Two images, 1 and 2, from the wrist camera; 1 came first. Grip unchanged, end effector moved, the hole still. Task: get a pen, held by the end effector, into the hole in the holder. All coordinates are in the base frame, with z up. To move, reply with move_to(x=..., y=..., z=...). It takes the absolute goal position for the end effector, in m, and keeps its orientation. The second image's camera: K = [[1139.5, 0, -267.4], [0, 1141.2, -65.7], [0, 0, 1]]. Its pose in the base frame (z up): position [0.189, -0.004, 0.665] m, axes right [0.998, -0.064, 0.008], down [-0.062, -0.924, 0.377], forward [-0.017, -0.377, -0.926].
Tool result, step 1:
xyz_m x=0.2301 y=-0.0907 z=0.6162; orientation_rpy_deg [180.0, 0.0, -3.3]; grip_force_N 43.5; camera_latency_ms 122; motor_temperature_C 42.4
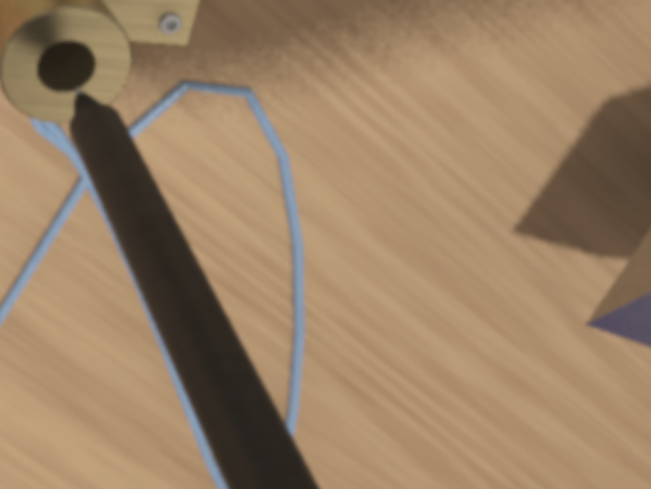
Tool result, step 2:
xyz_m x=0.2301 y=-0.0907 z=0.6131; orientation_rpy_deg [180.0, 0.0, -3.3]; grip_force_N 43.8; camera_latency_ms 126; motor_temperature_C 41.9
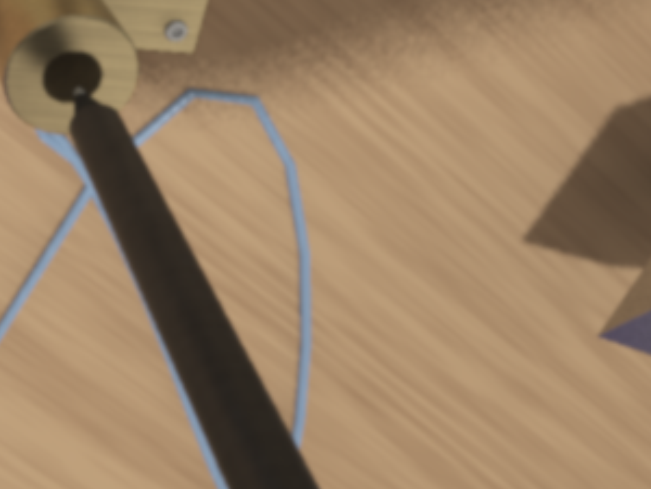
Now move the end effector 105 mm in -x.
move_to(x=0.1251, y=-0.0907, z=0.6131)

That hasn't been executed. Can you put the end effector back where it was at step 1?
move_to(x=0.2301, y=-0.0907, z=0.6162)

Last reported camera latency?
126 ms
